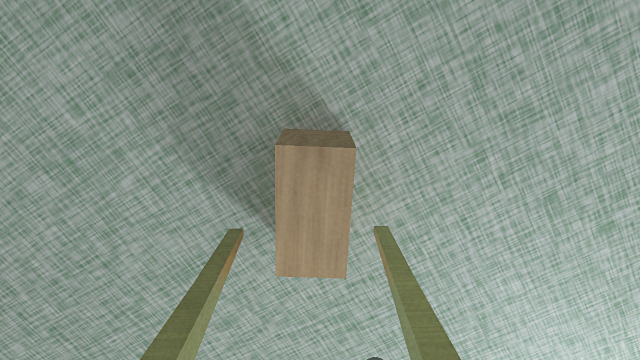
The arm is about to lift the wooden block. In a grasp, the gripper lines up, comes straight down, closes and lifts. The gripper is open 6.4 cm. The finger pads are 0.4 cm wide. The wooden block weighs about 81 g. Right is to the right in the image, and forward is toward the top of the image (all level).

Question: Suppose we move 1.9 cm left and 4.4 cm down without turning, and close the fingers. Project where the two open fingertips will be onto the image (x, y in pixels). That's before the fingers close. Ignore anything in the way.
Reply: [227, 196] and [331, 194]

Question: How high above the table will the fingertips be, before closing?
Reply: 1.5 cm

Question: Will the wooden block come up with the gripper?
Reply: No.

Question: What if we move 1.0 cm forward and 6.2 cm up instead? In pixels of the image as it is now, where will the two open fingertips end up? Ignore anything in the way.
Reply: [198, 298] and [406, 294]

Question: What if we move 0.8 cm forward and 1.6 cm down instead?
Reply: [248, 203] and [369, 201]

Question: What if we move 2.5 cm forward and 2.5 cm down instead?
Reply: [249, 167] and [369, 164]

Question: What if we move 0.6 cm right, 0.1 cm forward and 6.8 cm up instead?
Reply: [213, 338] and [428, 335]

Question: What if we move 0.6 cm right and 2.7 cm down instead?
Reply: [263, 208] and [376, 206]

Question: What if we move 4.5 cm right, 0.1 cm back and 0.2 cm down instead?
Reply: [333, 230] and [462, 228]

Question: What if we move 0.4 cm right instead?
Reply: [251, 231] and [381, 229]
